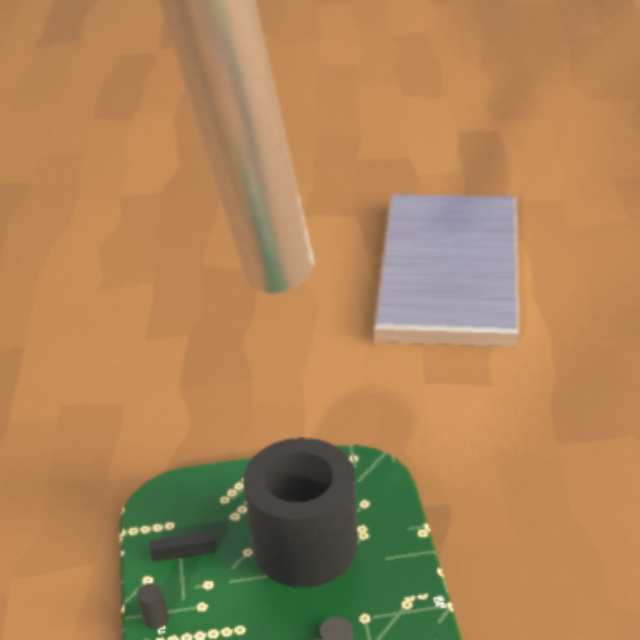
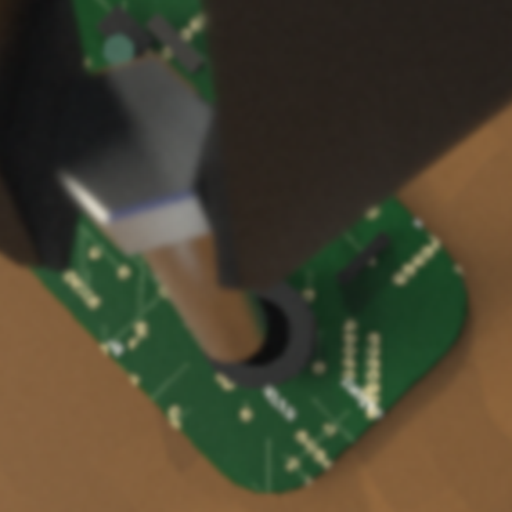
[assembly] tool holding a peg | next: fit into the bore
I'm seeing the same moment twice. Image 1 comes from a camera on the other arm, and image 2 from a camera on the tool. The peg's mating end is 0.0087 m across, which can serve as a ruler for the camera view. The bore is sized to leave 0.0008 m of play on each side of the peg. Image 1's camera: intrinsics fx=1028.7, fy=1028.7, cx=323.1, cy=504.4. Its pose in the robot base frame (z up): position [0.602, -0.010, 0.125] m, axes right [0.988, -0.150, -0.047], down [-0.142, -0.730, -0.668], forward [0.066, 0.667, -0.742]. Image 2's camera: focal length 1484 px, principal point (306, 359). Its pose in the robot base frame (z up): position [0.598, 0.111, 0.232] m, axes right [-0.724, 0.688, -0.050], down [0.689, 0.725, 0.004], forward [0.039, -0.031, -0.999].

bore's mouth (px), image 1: (298, 476)
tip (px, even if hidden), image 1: (279, 269)
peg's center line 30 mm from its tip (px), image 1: (221, 55)
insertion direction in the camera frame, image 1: [0.05, 0.67, 0.74]
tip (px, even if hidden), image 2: (231, 327)
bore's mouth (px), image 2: (256, 331)
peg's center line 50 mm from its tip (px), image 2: (161, 194)
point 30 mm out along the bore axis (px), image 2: (236, 328)
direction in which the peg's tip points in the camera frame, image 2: [0.08, 0.22, 0.97]
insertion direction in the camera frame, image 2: [0.05, 0.00, 1.00]
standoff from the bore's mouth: 36.9 mm
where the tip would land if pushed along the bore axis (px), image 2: (256, 332)
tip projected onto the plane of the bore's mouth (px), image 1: (298, 476)

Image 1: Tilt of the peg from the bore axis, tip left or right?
right

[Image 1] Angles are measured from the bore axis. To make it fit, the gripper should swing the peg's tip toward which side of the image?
Left

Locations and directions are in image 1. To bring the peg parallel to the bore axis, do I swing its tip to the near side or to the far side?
near side

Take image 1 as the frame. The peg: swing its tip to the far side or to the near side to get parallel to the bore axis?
near side

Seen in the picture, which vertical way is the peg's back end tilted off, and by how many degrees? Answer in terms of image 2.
Up, 13°

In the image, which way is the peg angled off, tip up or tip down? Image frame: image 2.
Tip down

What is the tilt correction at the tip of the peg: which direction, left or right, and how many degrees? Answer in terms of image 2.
Left, 2°

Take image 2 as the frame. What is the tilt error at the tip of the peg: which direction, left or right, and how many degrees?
Right, 2°
